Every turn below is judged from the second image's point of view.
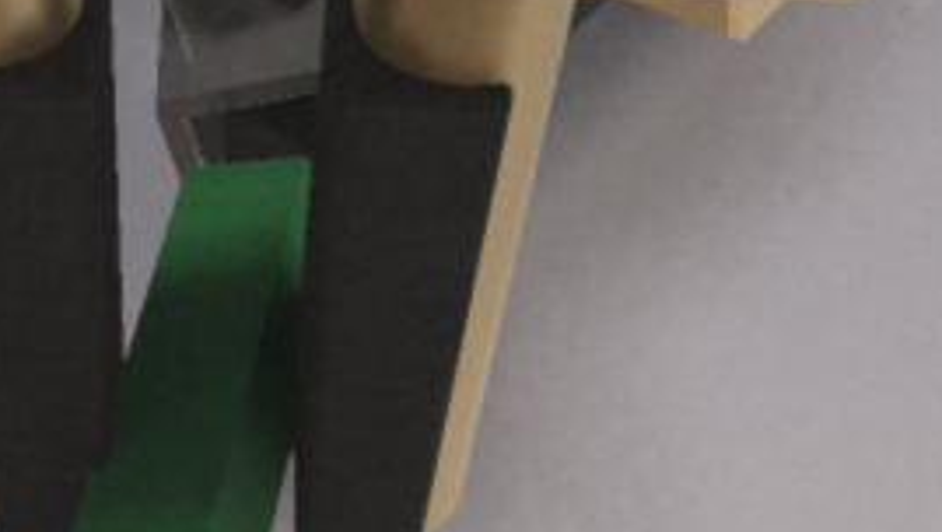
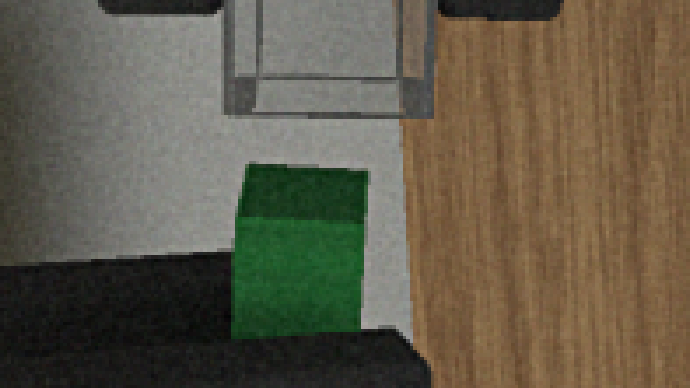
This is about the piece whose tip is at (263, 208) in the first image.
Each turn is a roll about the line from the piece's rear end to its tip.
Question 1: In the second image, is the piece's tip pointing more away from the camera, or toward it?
Toward

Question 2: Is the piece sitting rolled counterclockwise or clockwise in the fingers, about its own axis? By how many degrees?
Clockwise, 19°

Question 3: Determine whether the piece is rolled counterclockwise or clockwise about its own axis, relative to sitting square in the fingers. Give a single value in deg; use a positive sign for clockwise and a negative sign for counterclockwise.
19
